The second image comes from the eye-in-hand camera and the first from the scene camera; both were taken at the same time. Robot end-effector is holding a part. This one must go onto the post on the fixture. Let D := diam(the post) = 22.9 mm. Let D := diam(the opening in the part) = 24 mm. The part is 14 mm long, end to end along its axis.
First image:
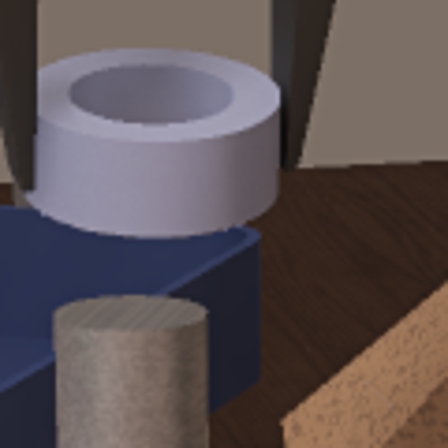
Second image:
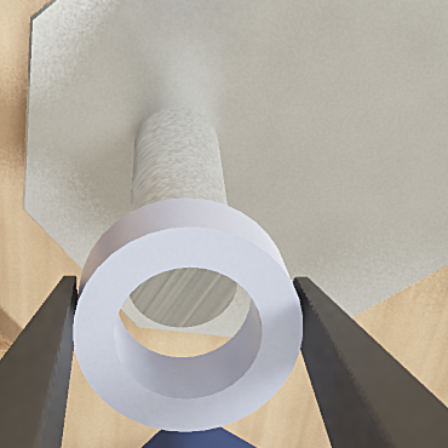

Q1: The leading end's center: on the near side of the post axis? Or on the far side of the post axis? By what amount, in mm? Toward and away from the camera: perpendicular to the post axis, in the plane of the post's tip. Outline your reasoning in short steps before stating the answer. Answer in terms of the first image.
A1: The first image: leading end at (150, 188), post at (130, 313)
The second image: leading end at (183, 298), post at (182, 283)
Let g be the gap along the axis, d the offset away from the first image's camera, and s the offset to the right in the first image
s ≈ 3.3 mm
In the first image it looks 17.8 mm out along the axis: 0.97 g + 0.23 d = 17.8
In the second image it looks 2.6 mm out along the axis: 0.56 g + 0.79 d - 0.26 s = 2.6
Solving: g = 20.8 mm, d = -10.4 mm
=> 10.4 mm to the near side
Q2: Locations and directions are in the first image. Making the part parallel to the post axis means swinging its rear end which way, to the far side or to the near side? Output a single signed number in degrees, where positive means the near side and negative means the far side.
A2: -10
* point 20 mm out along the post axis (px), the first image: (128, 180)
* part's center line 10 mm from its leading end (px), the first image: (151, 123)
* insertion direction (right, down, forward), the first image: [0.01, 0.93, 0.38]
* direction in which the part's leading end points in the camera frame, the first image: [-0.02, 0.84, 0.53]
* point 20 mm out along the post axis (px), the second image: (184, 343)
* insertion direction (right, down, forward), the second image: [0.00, -0.60, 0.80]
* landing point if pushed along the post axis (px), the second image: (180, 238)
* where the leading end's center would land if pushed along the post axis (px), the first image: (152, 329)
